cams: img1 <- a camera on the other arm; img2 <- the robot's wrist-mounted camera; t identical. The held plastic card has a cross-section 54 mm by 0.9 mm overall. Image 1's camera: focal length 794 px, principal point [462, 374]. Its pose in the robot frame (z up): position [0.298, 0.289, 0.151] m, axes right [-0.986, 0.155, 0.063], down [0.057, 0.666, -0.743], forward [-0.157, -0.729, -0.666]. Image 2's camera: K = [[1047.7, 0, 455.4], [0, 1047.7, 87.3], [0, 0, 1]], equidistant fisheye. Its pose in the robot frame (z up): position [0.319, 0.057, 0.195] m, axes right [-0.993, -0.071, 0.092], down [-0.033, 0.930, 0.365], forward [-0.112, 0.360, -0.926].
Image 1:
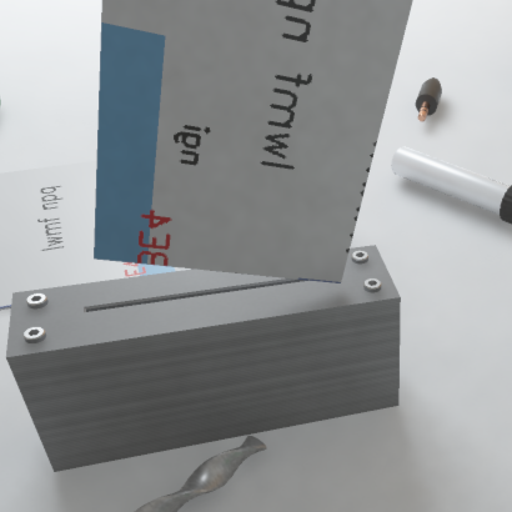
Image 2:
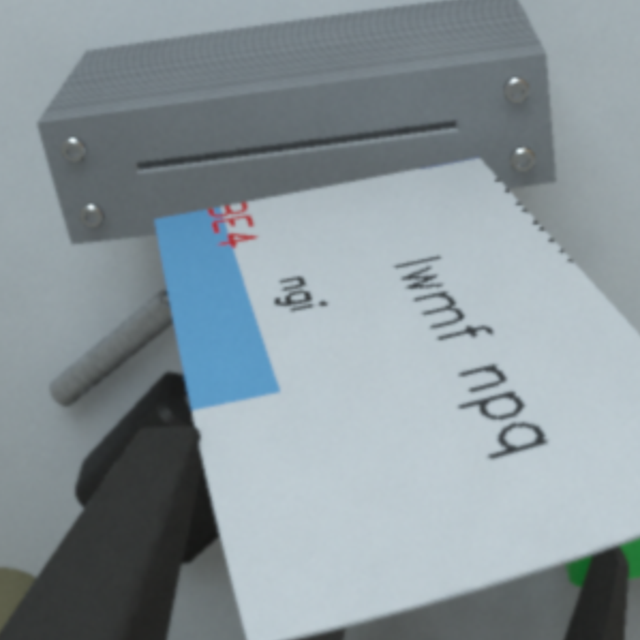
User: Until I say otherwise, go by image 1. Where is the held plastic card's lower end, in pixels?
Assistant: [224, 271]
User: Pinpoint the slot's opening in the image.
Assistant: [209, 292]
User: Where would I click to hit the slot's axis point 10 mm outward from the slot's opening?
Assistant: [202, 256]
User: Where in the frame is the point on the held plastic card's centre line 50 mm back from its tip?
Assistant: [256, 53]
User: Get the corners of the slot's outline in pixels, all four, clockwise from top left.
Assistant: [90, 307], [318, 275], [319, 278], [90, 310]
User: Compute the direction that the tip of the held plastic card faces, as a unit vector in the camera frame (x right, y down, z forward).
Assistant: [-0.30, 0.75, 0.59]
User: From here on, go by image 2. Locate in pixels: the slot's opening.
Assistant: [293, 147]
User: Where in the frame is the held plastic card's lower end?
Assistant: [320, 190]
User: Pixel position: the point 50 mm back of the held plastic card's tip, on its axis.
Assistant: [414, 364]
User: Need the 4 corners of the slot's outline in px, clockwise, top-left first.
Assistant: [142, 163], [449, 123], [450, 129], [143, 170]
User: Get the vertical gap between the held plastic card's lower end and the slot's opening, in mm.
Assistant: 8 mm
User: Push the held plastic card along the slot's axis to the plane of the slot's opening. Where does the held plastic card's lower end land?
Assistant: [321, 167]
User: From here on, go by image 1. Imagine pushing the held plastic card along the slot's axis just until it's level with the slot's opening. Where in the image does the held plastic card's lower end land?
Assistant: [229, 300]
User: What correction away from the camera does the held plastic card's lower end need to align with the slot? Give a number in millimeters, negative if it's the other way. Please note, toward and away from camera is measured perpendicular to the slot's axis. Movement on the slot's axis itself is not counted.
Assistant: 4
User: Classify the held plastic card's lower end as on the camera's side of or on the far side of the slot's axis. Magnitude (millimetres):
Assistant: camera's side, 4 mm
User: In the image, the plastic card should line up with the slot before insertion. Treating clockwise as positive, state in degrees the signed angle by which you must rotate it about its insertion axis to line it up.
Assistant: -3.4°
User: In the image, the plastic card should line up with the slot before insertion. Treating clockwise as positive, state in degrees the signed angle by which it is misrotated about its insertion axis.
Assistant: +3.4°
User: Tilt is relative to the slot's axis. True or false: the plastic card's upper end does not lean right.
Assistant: false
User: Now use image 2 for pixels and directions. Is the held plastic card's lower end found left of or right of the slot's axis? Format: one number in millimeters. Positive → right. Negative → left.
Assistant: 5
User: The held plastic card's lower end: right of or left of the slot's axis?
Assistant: right
